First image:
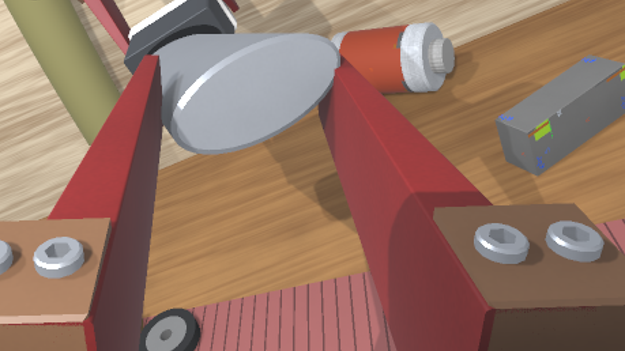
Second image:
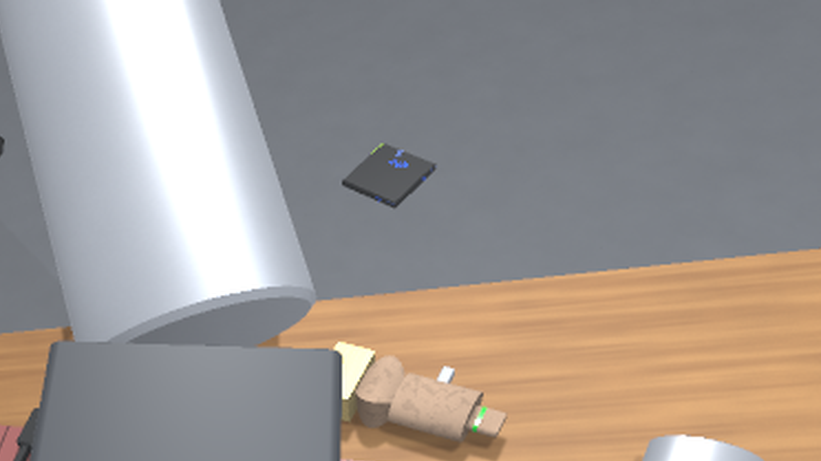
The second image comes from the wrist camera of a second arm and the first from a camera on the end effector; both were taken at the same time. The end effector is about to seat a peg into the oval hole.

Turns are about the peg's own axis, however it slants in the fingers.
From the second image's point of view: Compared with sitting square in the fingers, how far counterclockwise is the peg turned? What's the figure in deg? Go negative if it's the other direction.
-25
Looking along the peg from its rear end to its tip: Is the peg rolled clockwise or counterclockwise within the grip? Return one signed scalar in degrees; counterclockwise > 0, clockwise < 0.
25
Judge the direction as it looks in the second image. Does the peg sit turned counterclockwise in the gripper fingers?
no
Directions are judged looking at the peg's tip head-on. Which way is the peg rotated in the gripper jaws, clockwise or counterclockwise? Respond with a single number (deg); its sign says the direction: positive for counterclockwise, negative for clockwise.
-25
